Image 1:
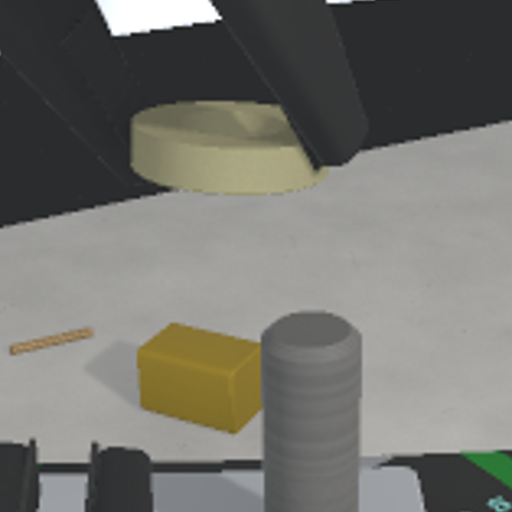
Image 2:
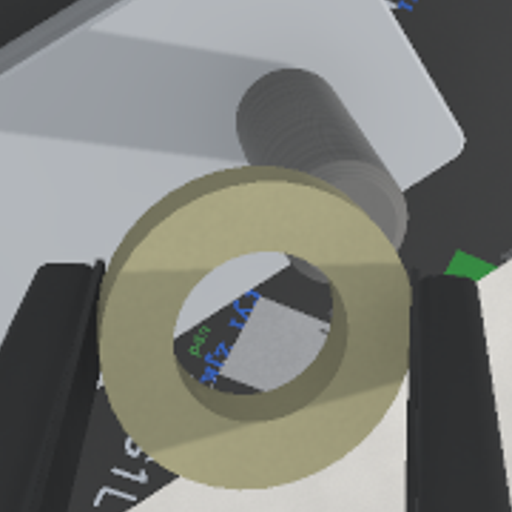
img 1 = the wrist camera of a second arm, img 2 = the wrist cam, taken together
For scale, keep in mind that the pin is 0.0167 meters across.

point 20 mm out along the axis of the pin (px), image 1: x=310, y=214
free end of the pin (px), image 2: x=346, y=227
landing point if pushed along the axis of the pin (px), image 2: x=223, y=225
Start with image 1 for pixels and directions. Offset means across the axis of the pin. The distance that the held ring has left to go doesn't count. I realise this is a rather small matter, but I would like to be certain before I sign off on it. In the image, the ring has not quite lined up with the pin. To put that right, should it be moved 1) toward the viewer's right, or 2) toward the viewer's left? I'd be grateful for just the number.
1
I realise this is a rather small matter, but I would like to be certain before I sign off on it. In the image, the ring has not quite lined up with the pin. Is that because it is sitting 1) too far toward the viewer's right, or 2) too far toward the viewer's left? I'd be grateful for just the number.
2
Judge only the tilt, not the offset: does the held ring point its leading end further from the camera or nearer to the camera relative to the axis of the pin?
nearer
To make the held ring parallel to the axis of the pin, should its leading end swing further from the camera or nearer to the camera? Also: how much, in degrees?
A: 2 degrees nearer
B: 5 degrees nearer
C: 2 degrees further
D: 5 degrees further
D
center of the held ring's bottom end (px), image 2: x=250, y=313
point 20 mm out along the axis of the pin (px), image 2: x=382, y=294
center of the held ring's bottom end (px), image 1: x=229, y=167
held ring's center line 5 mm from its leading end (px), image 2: x=258, y=329
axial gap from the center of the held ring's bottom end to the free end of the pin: 25.0 mm
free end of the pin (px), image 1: x=311, y=328
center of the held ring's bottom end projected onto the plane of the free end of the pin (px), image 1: x=235, y=306
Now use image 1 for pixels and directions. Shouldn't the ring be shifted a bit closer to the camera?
Yes
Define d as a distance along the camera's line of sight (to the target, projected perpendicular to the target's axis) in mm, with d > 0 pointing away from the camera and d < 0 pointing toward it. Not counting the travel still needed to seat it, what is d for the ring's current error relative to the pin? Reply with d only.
9.0
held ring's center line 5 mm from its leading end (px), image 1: x=231, y=137
